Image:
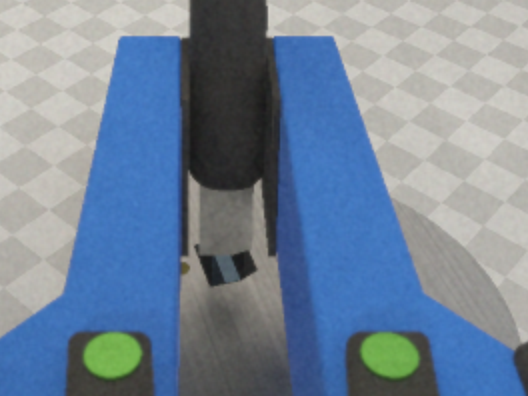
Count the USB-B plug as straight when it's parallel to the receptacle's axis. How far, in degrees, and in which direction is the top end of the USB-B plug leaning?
2° to the left
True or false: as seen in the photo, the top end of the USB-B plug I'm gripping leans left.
True
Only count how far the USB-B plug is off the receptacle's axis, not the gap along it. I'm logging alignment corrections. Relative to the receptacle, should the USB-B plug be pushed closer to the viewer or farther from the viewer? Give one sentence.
It should be pushed farther from the viewer.
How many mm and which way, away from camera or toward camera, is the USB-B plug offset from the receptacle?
2.5 mm toward the camera.
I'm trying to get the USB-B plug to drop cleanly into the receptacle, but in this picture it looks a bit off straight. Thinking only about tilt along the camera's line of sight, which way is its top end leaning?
Away from the camera
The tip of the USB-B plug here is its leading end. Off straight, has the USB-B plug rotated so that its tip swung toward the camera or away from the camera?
Toward the camera
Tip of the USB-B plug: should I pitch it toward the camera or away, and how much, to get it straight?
Away, 4°
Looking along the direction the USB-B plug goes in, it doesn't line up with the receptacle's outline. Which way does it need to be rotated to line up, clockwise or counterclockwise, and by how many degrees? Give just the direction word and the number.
counterclockwise 16
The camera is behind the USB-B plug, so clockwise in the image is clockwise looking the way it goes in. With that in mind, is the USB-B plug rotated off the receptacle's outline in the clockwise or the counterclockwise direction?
It's rotated off in the clockwise direction.
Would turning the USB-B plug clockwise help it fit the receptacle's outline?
No.
